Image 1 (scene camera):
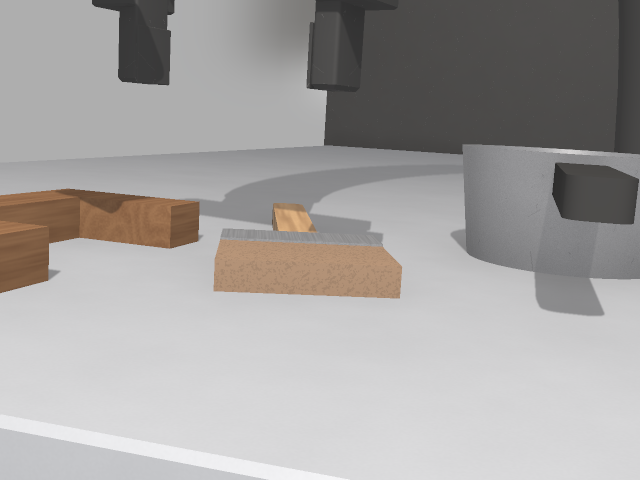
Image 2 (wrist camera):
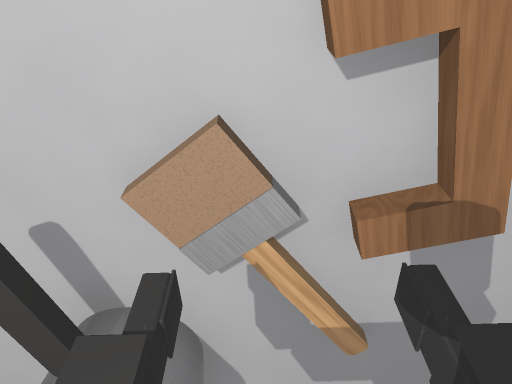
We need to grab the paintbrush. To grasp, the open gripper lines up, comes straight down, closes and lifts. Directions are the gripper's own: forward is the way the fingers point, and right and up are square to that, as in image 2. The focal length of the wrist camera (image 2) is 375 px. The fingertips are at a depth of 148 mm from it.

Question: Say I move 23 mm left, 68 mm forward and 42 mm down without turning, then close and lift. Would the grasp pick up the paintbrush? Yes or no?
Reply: Yes
